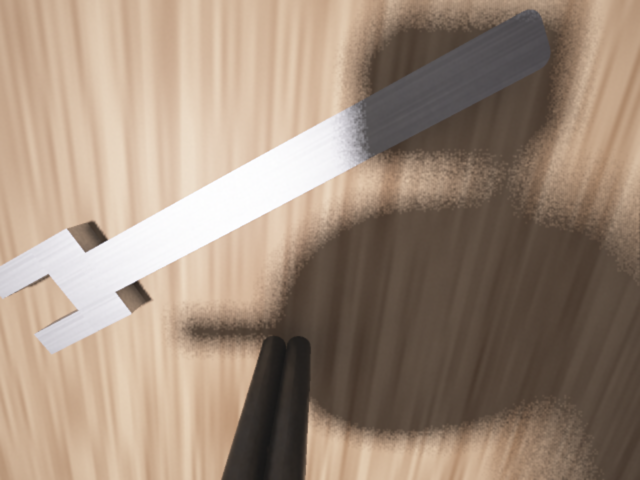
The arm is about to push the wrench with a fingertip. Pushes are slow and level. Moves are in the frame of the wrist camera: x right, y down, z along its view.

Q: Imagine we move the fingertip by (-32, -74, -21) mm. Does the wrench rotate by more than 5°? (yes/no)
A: yes

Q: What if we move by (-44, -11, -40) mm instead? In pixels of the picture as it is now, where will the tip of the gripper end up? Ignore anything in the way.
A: (33, 374)

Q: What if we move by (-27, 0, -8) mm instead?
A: (191, 366)
